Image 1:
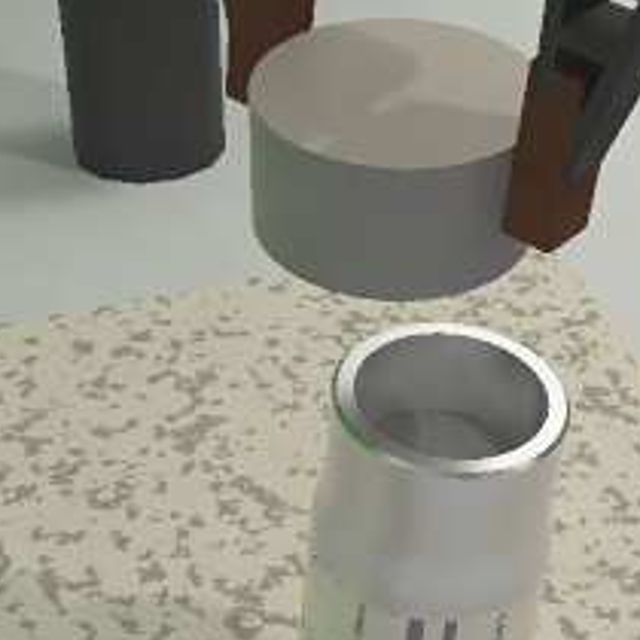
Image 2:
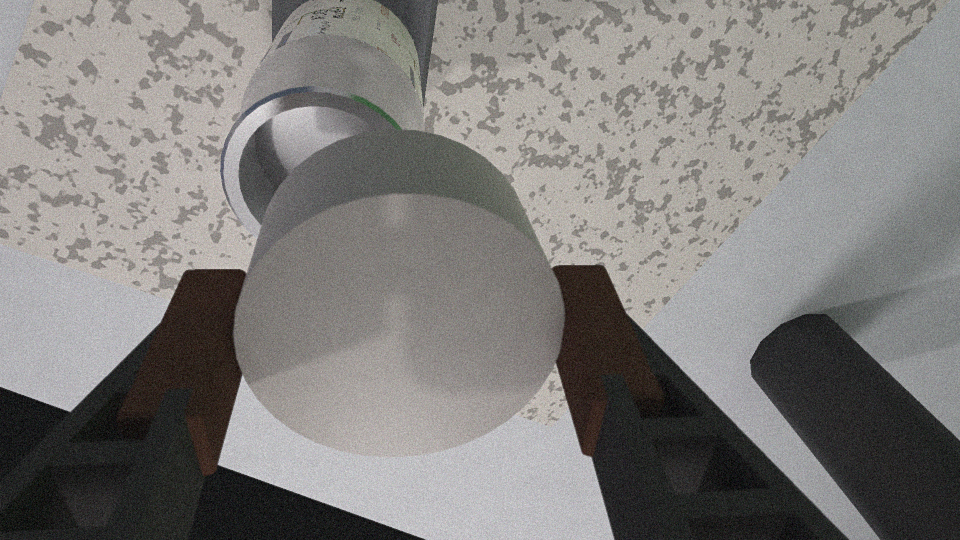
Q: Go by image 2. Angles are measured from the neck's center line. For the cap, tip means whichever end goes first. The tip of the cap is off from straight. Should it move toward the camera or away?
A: toward
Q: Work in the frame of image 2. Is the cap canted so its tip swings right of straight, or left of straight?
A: Left
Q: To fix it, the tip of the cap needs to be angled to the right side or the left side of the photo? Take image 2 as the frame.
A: It needs to be angled to the right side.
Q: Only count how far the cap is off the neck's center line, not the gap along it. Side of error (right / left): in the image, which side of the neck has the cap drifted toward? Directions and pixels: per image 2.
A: Right
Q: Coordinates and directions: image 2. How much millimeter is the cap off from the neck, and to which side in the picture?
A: 16 mm to the right
